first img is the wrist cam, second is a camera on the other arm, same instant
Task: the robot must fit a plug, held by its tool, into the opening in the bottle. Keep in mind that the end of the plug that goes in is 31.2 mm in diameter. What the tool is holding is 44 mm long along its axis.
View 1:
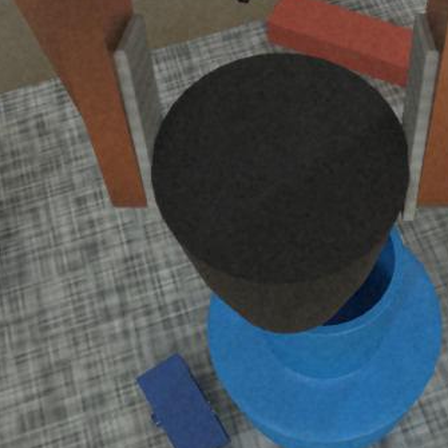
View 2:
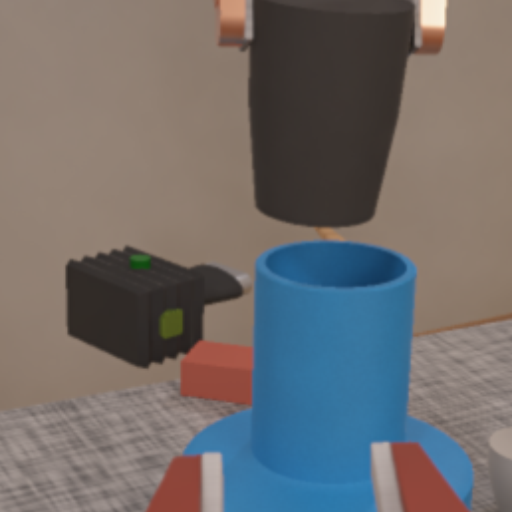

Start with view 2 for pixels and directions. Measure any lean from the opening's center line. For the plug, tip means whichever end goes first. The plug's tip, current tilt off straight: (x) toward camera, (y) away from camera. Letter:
y

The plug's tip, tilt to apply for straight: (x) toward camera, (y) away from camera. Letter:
x

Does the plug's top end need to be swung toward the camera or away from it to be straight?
The top end needs to be swung away from the camera.

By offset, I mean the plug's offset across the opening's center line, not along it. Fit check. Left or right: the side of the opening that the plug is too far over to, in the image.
Left

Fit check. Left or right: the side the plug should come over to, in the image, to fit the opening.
Right

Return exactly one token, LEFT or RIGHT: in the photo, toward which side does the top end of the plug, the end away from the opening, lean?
RIGHT

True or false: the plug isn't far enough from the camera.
True
